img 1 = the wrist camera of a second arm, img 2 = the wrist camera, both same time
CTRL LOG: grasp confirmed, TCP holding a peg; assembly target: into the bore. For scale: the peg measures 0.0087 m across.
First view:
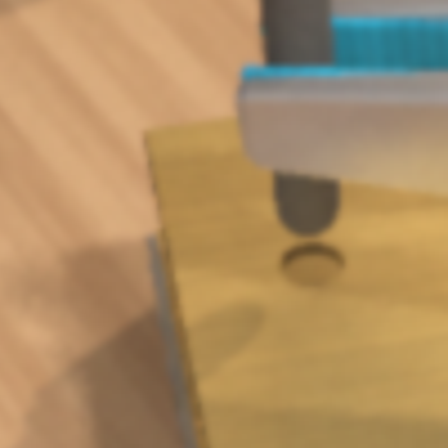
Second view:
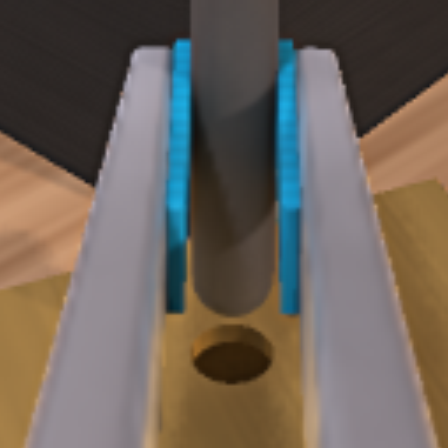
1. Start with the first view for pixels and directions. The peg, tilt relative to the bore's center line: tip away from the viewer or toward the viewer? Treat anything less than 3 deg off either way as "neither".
neither
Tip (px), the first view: (309, 229)
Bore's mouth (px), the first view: (311, 264)
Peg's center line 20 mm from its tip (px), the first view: (301, 108)
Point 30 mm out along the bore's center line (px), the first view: (300, 84)
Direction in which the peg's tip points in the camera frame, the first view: [0.04, 0.63, 0.78]
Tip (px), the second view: (232, 306)
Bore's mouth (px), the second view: (232, 353)
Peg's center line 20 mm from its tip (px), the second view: (233, 149)
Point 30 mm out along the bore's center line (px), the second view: (233, 119)
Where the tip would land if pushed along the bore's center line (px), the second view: (232, 352)
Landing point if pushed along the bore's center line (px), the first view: (311, 263)
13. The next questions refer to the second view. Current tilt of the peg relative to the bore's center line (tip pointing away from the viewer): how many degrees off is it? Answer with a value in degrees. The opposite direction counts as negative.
0
